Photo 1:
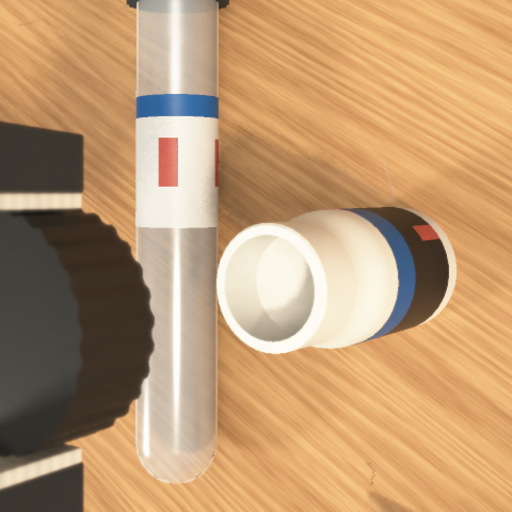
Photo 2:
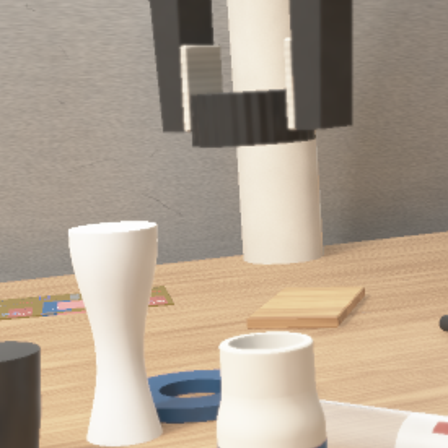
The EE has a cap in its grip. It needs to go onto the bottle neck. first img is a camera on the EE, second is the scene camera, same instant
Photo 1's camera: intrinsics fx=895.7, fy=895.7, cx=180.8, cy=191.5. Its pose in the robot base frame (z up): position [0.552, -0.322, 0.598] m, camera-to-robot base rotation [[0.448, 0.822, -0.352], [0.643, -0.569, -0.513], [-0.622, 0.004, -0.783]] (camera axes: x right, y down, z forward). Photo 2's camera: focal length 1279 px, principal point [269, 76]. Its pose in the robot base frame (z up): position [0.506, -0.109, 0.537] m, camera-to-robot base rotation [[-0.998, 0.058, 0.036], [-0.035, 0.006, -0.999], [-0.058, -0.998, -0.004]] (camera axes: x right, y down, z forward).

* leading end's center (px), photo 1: [67, 319]
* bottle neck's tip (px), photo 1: [267, 288]
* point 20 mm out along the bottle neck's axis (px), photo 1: [192, 300]
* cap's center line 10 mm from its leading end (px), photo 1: [4, 330]
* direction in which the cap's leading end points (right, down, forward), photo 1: [0.62, -0.01, 0.78]
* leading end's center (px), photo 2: [254, 142]
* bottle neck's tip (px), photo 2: [266, 341]
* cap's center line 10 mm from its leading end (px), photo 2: [251, 98]
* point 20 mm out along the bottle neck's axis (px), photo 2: [261, 253]
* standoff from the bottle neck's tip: 45 mm
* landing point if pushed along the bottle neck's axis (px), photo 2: [265, 341]
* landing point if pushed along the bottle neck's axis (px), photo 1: [269, 287]
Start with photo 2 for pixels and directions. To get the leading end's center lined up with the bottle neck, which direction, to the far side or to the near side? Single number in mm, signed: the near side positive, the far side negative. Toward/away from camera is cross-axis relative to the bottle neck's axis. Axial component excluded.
0
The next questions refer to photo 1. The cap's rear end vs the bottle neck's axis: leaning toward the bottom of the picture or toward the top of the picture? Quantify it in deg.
0°
